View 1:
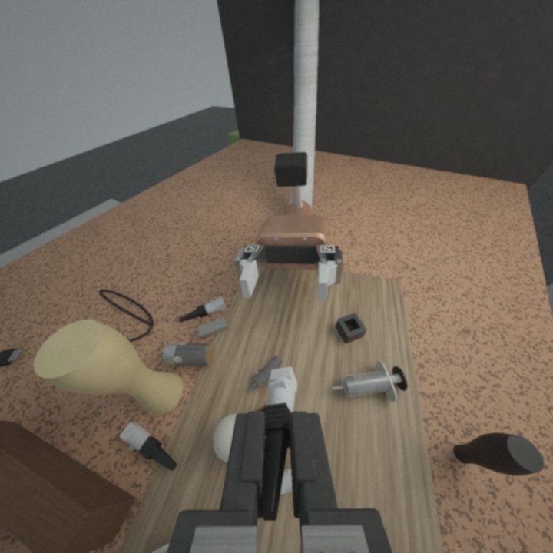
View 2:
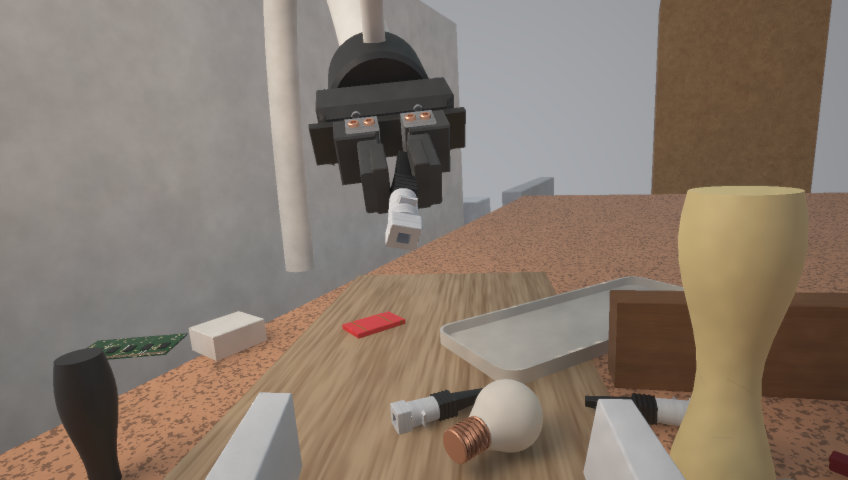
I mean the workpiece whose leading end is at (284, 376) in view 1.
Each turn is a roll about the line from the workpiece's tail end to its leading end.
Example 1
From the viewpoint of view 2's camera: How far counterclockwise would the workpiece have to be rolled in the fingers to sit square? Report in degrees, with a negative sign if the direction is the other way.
16.9
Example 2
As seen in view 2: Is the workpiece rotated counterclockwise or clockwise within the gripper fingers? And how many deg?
clockwise, 16.9°
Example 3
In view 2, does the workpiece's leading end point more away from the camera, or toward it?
toward
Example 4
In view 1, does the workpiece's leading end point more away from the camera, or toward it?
away
